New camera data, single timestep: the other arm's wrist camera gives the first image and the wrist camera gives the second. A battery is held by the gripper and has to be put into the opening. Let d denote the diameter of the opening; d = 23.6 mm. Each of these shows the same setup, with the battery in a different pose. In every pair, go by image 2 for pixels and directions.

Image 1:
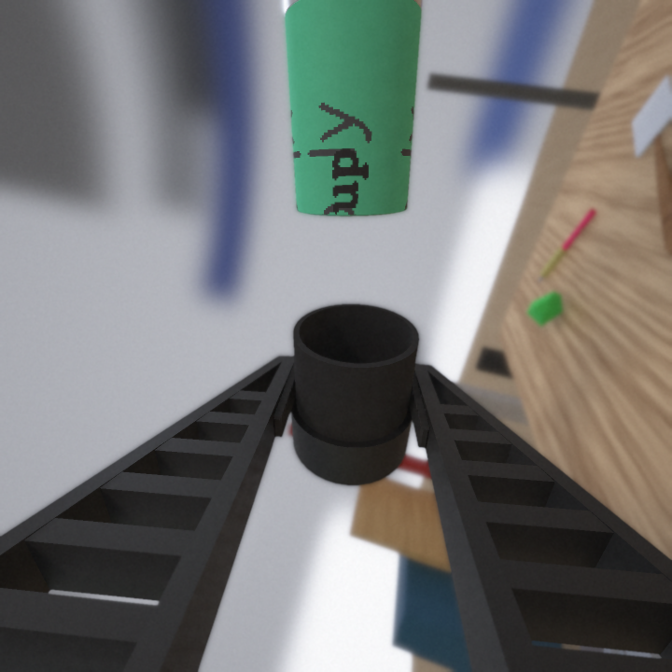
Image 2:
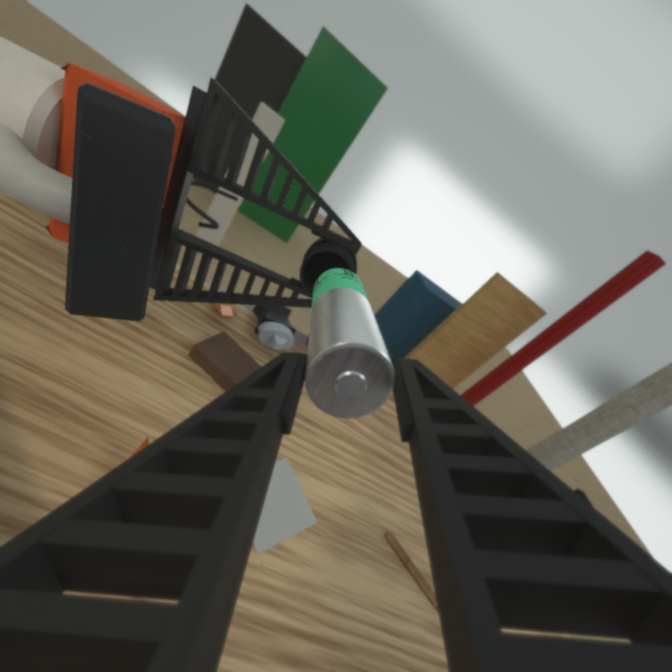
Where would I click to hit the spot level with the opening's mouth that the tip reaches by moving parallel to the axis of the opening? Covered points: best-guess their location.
[340, 278]

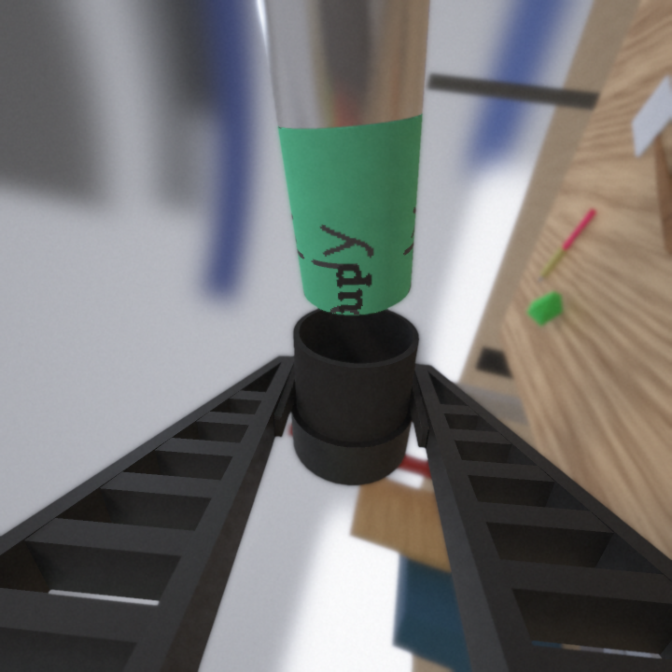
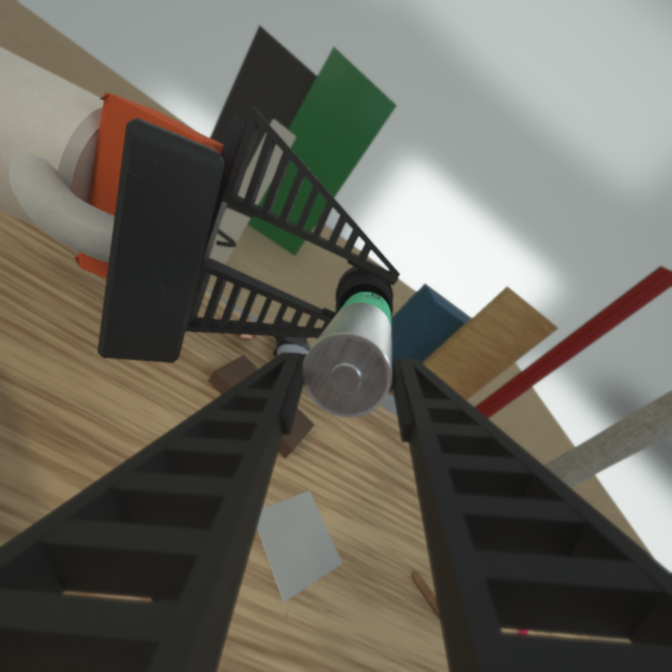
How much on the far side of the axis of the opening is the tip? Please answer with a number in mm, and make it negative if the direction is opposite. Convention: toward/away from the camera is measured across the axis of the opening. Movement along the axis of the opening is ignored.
+0.1
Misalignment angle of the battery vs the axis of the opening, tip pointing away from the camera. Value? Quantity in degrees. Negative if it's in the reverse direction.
+8
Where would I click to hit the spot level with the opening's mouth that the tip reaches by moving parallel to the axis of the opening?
[365, 309]
